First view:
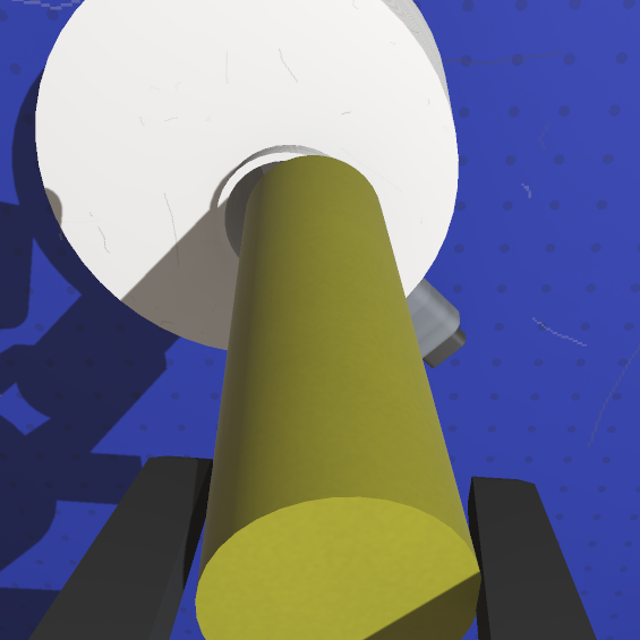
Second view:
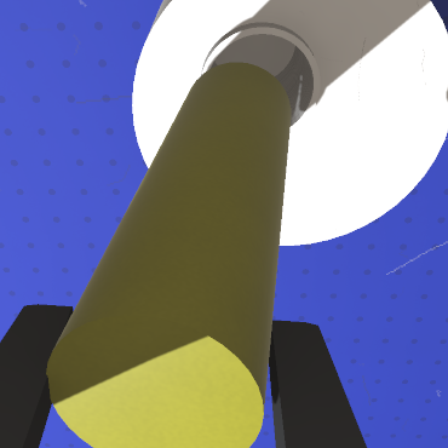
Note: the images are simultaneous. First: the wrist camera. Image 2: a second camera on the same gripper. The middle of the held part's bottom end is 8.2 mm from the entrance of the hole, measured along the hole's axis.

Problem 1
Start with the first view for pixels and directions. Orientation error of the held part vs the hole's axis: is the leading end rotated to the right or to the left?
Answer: Left

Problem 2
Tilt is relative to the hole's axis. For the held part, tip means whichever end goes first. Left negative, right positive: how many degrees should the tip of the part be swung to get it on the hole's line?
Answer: 7.0°

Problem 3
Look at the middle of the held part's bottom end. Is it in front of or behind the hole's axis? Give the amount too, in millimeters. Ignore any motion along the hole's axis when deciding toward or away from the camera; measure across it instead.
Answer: In front, 5.9 mm

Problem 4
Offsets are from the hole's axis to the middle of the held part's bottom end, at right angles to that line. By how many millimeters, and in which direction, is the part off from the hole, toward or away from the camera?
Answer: 5.9 mm toward the camera

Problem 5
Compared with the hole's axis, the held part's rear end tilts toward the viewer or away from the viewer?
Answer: Toward

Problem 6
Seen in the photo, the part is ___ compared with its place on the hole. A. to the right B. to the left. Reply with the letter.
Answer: A

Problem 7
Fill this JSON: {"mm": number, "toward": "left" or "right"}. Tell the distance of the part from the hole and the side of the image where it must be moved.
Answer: {"mm": 4.3, "toward": "left"}

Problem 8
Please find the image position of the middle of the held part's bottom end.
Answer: (314, 222)

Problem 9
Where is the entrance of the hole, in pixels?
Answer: (290, 225)

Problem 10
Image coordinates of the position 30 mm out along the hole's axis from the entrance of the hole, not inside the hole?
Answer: (269, 292)

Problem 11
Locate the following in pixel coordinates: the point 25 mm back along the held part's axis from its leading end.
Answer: (318, 278)

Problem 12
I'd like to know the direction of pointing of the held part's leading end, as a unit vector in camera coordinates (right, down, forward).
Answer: [-0.09, -0.52, 0.85]

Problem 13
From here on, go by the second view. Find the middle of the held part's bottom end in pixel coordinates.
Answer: (237, 114)

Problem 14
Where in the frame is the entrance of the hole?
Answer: (259, 87)

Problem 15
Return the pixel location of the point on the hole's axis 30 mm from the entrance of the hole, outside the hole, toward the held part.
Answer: (266, 133)

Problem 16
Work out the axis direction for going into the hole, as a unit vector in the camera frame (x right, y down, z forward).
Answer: [0.04, -0.52, 0.85]

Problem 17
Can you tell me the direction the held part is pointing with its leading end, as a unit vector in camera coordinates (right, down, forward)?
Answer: [0.17, -0.52, 0.84]

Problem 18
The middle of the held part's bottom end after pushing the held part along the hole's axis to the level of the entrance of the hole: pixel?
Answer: (236, 103)

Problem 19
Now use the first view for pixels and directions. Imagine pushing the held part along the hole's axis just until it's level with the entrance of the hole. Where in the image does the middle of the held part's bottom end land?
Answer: (318, 206)
